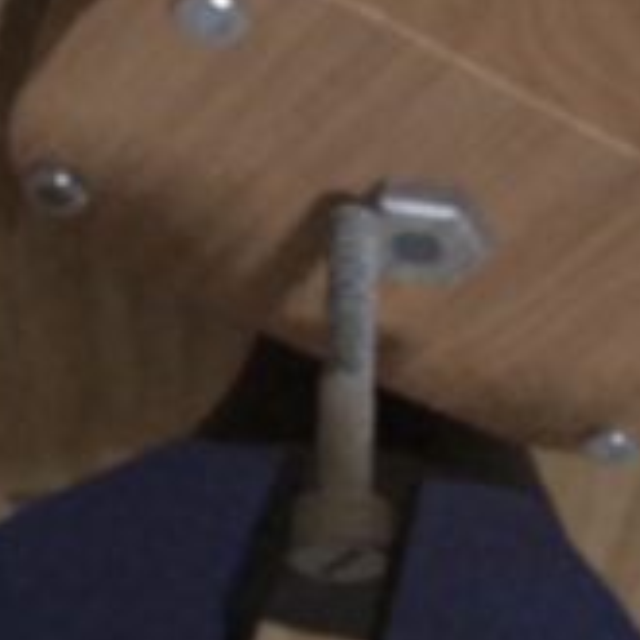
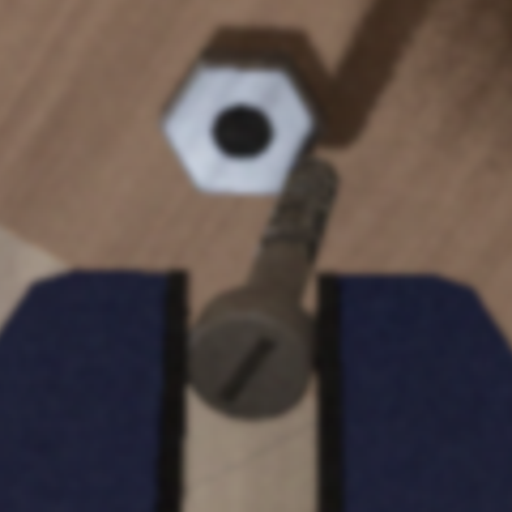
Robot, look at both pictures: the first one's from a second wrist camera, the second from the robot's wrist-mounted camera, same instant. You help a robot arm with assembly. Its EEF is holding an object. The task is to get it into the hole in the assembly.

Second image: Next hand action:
Tilt the object's rear end 6° to the right and 2° away from the viewer, pivoting on its tip. Shift the object 4.0 mm to the left and 2.3 mm toward the viewer. Then guide it straight in.
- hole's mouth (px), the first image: [415, 248]
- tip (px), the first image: [352, 219]
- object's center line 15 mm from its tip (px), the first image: [344, 440]
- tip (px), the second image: [312, 179]
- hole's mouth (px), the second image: [242, 132]
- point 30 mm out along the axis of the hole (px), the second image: [201, 426]
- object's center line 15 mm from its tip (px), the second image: [271, 298]
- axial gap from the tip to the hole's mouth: 0.3 mm
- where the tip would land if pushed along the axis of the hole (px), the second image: [312, 177]
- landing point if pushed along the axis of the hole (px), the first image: [353, 215]

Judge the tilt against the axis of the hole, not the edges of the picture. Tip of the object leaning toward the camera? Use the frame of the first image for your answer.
Yes
